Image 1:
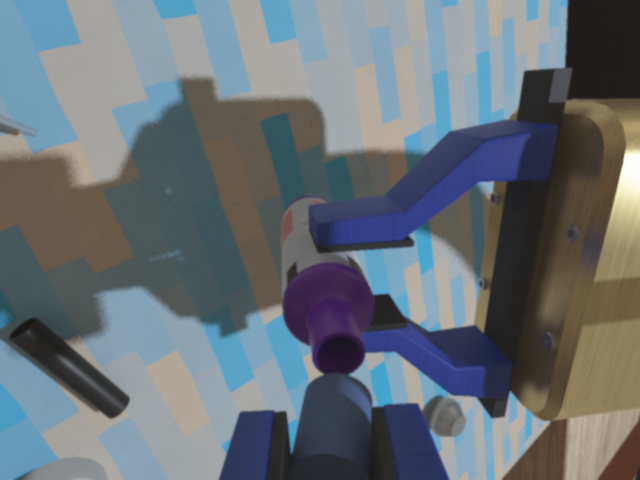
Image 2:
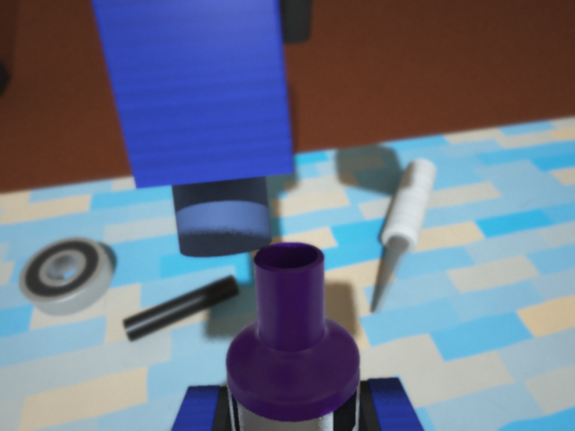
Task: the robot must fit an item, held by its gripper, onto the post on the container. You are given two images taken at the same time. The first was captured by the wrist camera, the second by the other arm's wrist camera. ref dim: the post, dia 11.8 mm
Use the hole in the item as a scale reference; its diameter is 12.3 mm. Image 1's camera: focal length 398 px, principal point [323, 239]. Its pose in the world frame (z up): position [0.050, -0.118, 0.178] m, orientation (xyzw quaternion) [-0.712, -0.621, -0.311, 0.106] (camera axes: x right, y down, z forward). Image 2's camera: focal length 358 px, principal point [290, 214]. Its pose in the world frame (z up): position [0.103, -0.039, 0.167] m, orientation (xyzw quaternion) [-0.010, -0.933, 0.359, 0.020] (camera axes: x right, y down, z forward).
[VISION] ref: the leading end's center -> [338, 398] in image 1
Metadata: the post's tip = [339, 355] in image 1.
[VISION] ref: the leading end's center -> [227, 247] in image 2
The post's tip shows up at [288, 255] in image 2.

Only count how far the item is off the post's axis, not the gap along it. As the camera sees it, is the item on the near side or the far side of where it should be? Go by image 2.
the far side
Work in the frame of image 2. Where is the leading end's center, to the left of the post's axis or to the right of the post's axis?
Left
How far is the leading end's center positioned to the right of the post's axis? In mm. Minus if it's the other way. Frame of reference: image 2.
-10.1
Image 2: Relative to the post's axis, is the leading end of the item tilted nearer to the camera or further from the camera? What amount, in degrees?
13° nearer
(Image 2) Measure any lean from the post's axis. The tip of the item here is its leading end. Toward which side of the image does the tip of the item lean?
Right
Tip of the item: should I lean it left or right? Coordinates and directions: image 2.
Left.
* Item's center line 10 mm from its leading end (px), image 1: [334, 437]
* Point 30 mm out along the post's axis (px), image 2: [281, 58]
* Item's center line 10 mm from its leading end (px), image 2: [220, 186]
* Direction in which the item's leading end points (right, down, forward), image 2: [0.09, 0.99, 0.11]
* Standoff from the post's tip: 1.7 mm
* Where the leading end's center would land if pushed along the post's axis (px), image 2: [228, 256]
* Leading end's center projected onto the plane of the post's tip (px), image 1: [337, 393]
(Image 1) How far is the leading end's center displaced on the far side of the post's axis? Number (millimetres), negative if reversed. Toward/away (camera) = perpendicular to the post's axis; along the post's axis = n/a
10.0
